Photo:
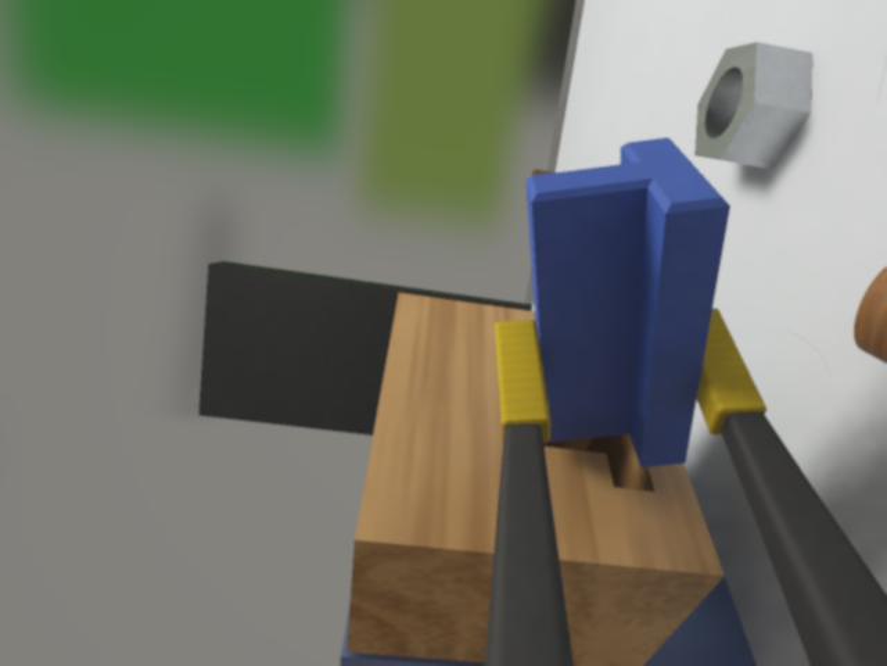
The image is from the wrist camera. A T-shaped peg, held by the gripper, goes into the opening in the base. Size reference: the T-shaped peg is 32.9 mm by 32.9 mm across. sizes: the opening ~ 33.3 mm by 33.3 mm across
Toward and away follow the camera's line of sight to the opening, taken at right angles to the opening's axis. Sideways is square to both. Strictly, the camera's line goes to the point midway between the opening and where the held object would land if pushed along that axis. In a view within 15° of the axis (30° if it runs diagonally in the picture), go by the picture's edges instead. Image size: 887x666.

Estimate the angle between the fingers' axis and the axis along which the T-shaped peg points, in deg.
97
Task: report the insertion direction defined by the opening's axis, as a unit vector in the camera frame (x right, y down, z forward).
[-0.16, 0.76, 0.62]
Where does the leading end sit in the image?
(603, 423)
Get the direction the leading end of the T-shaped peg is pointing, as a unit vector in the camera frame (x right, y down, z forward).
[0.13, 0.78, 0.61]
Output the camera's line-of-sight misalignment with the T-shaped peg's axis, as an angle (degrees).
43
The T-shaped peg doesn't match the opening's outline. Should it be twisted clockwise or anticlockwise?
clockwise
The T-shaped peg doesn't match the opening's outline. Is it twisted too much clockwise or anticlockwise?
anticlockwise
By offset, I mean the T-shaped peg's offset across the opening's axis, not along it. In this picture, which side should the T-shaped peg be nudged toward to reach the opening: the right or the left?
It should be nudged toward the left.
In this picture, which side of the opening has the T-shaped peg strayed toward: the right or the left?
It has strayed toward the right.
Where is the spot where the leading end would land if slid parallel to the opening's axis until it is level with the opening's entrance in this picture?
(595, 441)
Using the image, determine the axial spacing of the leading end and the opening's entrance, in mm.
7.6
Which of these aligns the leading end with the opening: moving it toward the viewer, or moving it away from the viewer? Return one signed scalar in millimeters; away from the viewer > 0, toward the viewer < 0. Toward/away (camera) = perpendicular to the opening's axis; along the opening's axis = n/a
0.2
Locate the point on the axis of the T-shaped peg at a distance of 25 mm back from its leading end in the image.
(606, 354)
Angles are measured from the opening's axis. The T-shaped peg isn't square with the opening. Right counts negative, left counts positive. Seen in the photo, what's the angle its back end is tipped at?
15°
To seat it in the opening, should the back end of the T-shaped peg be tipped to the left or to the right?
right
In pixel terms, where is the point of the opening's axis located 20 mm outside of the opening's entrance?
(607, 386)
